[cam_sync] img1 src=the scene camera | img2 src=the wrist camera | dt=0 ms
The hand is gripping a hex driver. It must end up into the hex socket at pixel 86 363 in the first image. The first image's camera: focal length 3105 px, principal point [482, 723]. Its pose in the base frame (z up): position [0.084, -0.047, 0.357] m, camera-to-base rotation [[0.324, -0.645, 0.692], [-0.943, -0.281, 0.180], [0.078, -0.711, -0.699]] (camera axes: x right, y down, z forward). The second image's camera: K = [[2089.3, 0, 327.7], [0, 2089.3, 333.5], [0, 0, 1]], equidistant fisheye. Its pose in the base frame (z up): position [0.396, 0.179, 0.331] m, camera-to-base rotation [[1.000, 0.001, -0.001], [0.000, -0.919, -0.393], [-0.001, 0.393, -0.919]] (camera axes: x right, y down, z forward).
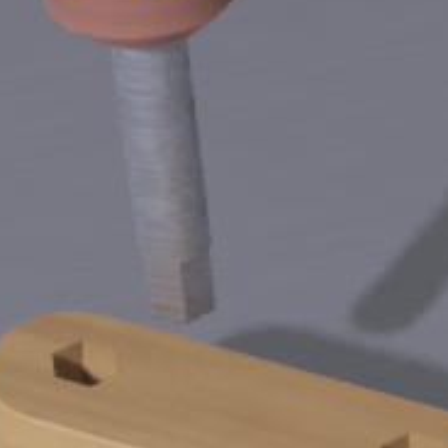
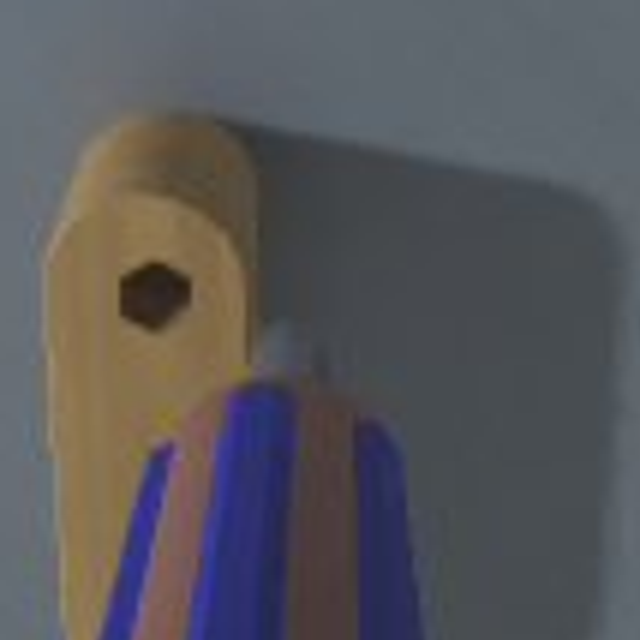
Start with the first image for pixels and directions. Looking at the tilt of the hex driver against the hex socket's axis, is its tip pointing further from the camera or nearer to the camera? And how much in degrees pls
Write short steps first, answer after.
Tip at [183, 306]
30 mm back along its center line: [157, 109]
If it were straight, that would be at [185, 114]
The difference has a component of 6.6 px further from the camera
At about 4.48 px/mm, that's 6.6 / 4.48 = 1.5 mm
Its back end leans asin(1.5 / 30) = 3° that way, so its tip points nearer to the camera
Answer: 3° nearer

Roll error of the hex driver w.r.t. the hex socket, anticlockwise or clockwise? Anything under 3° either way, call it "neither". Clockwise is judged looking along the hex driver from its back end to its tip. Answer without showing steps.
neither

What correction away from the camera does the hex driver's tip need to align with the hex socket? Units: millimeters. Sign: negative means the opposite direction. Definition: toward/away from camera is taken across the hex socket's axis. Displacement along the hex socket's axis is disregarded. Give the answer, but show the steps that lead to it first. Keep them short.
The first image: tip at [183, 306], hex socket at [86, 363]
The second image: tip at [289, 354], hex socket at [156, 297]
Let g be the gap along the axis, d the offset away from the first image's camera, and s the offset to the right in the first image
s ≈ 12.6 mm
In the first image it looks 7.5 mm out along the axis: 0.79 g + 0.62 d - 0.01 s = 7.5
In the second image it looks 3.4 mm out along the axis: 0.39 g - 0.54 d + 0.75 s = 3.4
Solving: g = 0.5 mm, d = 11.6 mm
Answer: -11.6

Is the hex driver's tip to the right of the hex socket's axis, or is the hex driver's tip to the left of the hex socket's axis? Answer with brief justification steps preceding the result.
Tip at [183, 306], hex socket at [86, 363]
Gap along the axis ≈ 0.7 mm
Pushed straight in, it lands at [183, 310]
Its miss has a component of 96.7 px to the right
Scale that way ≈ 7.67 px/mm
Offset = 96.7 / 7.67 = 12.6 mm
Answer: Right

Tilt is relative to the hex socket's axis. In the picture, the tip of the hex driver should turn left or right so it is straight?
left

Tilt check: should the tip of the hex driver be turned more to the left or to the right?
left
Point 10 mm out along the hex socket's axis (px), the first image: [85, 301]
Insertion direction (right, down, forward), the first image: [-0.08, 0.71, 0.70]
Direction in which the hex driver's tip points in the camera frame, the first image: [0.04, 0.74, 0.67]
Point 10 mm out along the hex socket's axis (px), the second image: [149, 331]
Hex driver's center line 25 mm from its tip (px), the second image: [284, 421]
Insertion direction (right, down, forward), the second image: [0.00, -0.39, 0.92]
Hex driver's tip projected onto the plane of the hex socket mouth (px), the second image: [289, 352]

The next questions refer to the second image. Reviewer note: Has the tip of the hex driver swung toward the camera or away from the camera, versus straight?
The tip has swung 7° away from the camera.

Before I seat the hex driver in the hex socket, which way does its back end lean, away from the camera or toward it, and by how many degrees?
Toward the camera, by 7 degrees.
